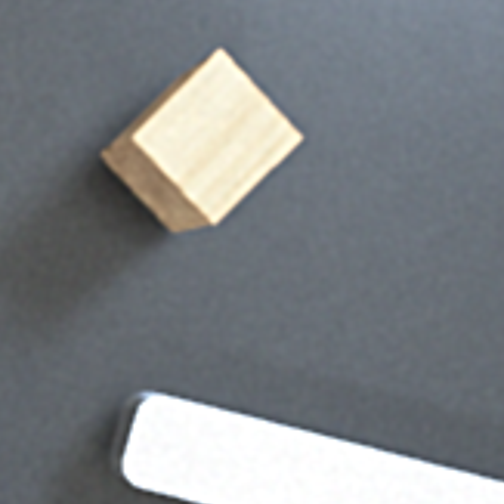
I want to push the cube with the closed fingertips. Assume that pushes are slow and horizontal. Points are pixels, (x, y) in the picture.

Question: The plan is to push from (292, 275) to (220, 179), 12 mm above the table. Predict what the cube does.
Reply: It slides along with almost no turn.
